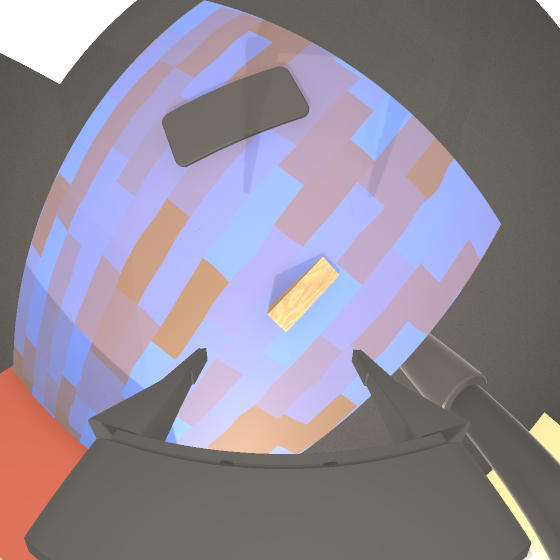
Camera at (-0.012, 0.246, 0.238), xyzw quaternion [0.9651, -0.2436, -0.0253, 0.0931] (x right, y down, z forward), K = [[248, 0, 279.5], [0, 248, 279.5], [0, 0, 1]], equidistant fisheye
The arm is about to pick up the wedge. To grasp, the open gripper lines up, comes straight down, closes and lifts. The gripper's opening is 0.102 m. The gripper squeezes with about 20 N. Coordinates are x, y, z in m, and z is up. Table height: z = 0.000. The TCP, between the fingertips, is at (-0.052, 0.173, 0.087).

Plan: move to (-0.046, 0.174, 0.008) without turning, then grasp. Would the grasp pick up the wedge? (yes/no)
no
